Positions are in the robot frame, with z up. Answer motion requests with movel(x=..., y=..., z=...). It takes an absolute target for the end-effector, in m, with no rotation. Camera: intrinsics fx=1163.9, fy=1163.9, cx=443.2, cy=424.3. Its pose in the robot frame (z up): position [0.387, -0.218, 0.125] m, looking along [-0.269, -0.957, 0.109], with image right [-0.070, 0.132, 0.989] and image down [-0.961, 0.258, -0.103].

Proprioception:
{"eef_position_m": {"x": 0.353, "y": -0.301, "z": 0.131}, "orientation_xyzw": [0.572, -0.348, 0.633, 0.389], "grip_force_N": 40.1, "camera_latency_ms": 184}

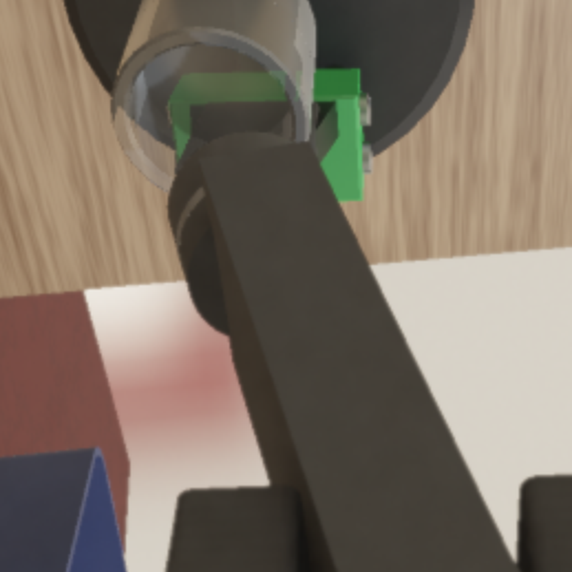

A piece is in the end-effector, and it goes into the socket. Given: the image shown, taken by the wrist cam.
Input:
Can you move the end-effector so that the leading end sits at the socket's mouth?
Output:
movel(x=0.362, y=-0.310, z=0.128)
